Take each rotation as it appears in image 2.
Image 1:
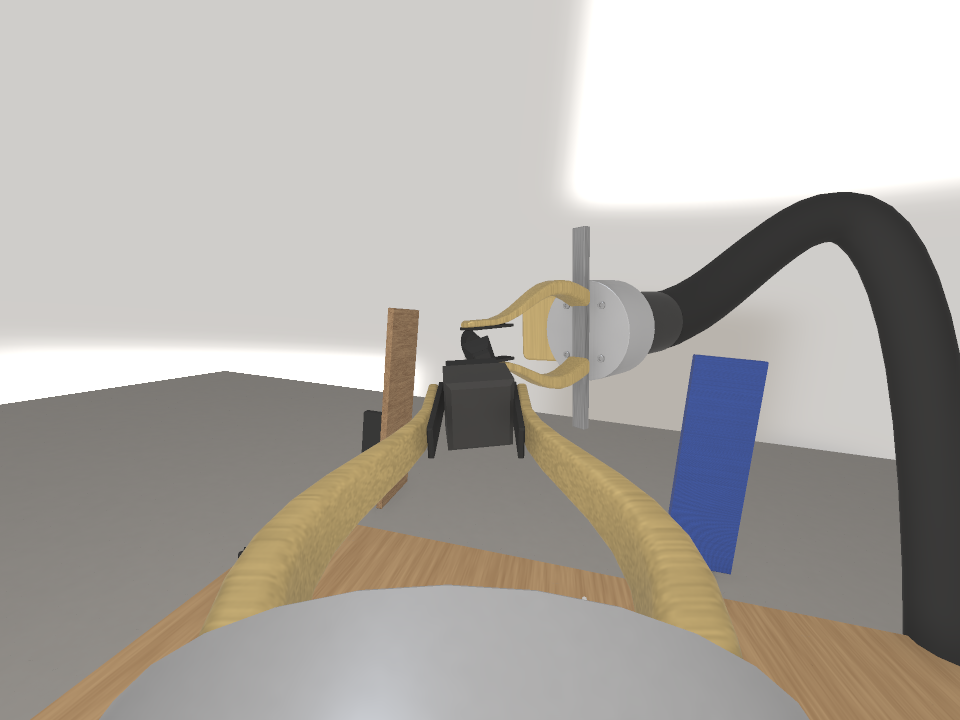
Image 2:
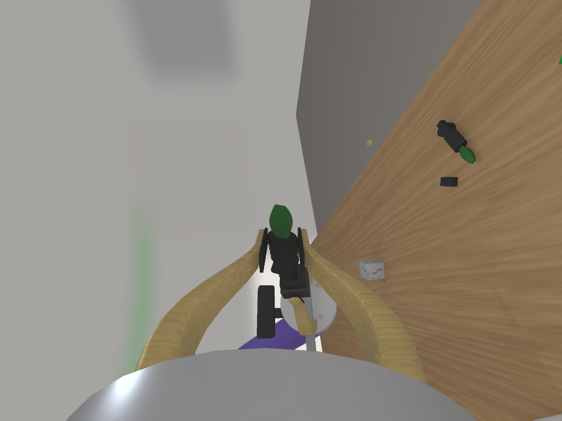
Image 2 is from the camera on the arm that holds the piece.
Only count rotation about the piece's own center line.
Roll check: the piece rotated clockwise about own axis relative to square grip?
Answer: Yes
